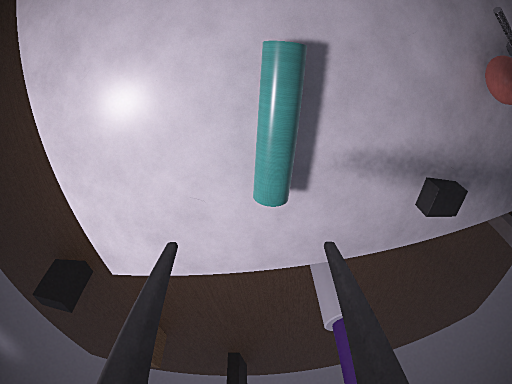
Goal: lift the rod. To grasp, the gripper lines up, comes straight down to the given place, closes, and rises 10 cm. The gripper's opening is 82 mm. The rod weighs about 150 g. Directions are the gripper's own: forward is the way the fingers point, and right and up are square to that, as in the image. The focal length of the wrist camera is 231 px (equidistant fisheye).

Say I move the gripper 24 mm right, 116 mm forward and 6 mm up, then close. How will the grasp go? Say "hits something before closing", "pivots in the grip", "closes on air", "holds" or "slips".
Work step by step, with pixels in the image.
Open fingertips: (232, 155) and (316, 156)
Their height above the table: 20 mm
Way in: clear.
The fingers overlap it by 18 mm from their tips.
Width at the pads: 37 mm
Once gripped, the pads press on it about 5° from head-on.
Weight: about 150 g
Center of mass: (277, 126), 29 mm horizontally from the middle of where it's gripped
The pads can hold that.
Answer: holds

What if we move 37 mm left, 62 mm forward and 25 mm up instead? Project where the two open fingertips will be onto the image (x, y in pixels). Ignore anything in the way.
(148, 160) and (256, 158)

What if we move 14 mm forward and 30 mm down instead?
(191, 262) and (310, 261)

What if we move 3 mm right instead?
(182, 245) and (328, 244)

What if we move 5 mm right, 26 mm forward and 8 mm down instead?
(196, 226) and (319, 226)

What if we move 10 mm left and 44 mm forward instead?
(179, 201) and (294, 201)

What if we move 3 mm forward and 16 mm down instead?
(184, 261) and (317, 260)

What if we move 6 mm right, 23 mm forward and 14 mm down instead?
(198, 237) and (319, 236)

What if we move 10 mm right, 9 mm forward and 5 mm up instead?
(197, 228) and (338, 227)
